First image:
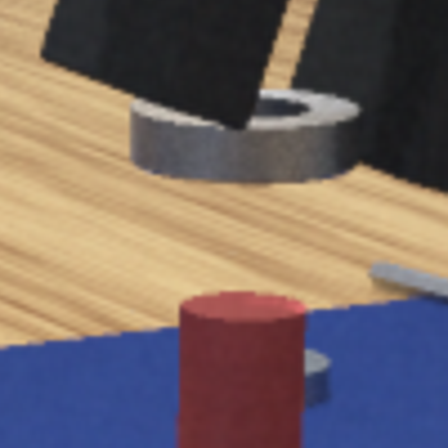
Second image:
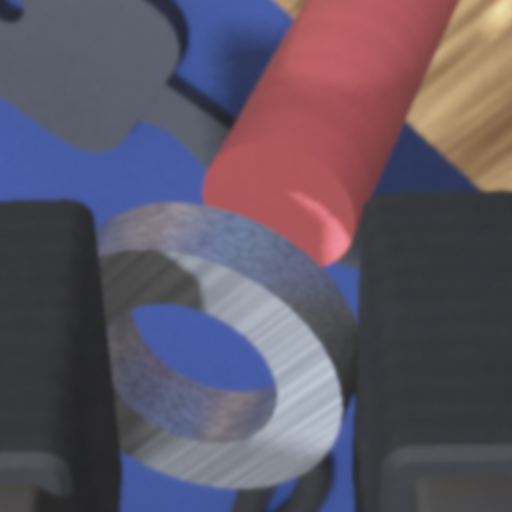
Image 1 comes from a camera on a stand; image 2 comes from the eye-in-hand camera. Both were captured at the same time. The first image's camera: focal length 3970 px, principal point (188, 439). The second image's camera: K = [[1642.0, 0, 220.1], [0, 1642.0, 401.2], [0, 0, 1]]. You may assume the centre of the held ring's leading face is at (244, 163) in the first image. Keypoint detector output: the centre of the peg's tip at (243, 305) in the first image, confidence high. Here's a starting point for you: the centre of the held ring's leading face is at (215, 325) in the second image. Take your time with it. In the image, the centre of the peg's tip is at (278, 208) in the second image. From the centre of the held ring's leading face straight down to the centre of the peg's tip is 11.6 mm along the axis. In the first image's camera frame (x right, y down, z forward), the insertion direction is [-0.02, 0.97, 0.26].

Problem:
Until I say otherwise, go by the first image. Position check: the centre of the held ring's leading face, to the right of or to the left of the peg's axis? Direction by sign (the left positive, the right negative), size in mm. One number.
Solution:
+0.2
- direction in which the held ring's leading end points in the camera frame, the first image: [-0.02, 0.97, 0.25]
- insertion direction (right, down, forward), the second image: [0.33, -0.68, 0.66]
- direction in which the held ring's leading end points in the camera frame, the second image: [0.33, -0.67, 0.66]
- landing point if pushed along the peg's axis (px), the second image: (275, 207)
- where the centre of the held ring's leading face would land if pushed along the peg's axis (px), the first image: (240, 305)
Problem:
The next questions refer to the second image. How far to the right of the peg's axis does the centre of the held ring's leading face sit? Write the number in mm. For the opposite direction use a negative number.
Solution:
-0.2
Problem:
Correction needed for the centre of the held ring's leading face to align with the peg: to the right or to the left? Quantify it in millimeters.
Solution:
0.2 mm right
